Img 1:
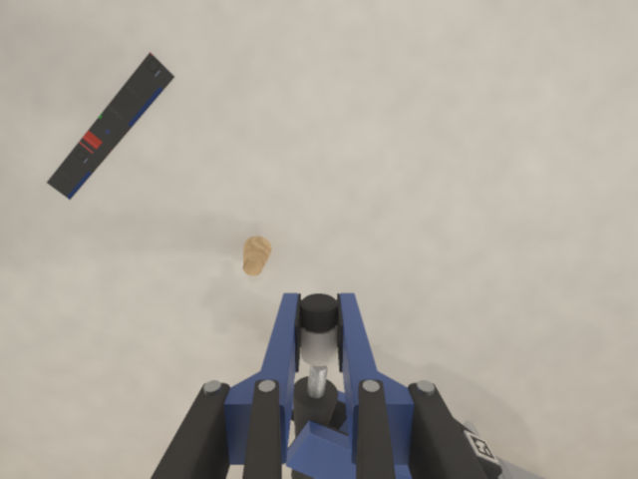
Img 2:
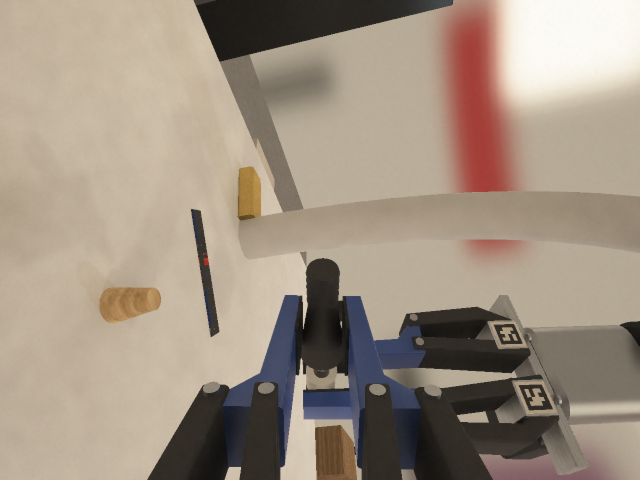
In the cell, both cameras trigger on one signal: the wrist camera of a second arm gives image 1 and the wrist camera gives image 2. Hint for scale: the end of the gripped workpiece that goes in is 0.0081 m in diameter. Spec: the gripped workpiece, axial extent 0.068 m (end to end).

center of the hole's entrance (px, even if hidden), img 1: [319, 354]
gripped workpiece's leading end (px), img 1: [319, 365]
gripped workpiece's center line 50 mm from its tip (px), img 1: [307, 449]
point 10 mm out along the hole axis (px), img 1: [319, 373]
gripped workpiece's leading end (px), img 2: [321, 365]
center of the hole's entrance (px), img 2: [321, 370]
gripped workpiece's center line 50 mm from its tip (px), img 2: [322, 300]
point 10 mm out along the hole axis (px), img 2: [322, 361]
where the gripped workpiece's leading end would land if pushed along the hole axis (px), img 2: [321, 370]
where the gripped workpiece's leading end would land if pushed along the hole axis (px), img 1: [319, 354]

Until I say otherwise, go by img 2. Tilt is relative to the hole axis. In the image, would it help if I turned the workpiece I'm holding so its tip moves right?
No

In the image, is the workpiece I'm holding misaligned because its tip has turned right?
Yes

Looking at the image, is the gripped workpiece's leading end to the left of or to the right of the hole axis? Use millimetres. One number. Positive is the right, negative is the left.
0

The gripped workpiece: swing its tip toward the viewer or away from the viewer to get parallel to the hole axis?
away
